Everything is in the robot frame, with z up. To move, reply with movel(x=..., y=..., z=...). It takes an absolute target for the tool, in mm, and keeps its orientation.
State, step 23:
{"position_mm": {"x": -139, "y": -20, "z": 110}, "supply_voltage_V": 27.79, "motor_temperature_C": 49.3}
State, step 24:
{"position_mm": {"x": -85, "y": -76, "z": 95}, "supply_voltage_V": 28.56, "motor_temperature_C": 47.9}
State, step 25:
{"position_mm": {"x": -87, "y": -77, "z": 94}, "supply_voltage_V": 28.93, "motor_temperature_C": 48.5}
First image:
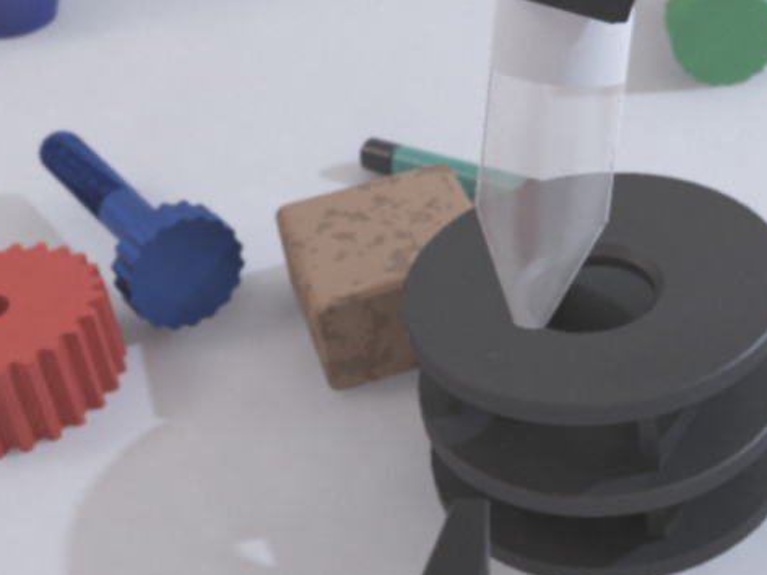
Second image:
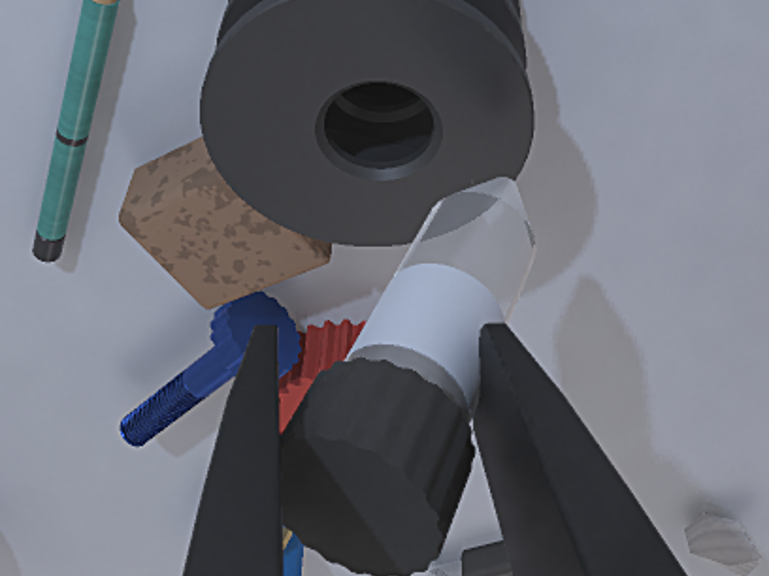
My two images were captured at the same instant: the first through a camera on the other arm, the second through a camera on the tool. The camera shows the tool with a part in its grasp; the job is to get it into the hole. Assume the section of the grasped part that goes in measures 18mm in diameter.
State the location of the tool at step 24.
{"x": -85, "y": -76, "z": 95}

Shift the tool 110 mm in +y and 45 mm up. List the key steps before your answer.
Now at {"x": -87, "y": -77, "z": 94}
Move by {"x": 0, "y": 110, "z": 45}
x: -87 + 0 = -87
y: -77 + 110 = 33
z: 94 + 45 = 139
Answer: movel(x=-87, y=33, z=139)
